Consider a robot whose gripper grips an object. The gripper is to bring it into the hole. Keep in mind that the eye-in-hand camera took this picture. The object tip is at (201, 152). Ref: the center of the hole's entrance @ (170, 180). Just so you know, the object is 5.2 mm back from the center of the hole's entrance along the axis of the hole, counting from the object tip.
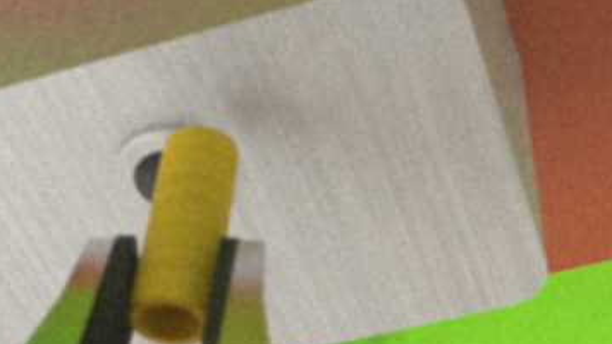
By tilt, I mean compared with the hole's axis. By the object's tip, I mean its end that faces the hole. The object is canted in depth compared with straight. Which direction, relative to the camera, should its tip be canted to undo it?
Away from the camera

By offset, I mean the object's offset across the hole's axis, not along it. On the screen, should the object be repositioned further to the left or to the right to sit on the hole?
It should be repositioned further to the left.

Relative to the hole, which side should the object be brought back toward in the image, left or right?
Left

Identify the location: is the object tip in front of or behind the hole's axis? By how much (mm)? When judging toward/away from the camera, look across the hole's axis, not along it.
in front, 8.7 mm

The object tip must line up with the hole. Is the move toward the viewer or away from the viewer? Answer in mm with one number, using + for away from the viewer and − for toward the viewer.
8.7
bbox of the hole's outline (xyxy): [133, 150, 207, 209]
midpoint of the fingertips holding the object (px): (181, 261)
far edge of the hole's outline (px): (164, 208)
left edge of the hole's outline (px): (133, 172)
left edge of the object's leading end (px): (164, 144)
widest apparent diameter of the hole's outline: 75 px
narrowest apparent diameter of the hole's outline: 58 px
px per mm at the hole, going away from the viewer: 7.0
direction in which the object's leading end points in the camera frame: [0.05, -0.76, 0.65]
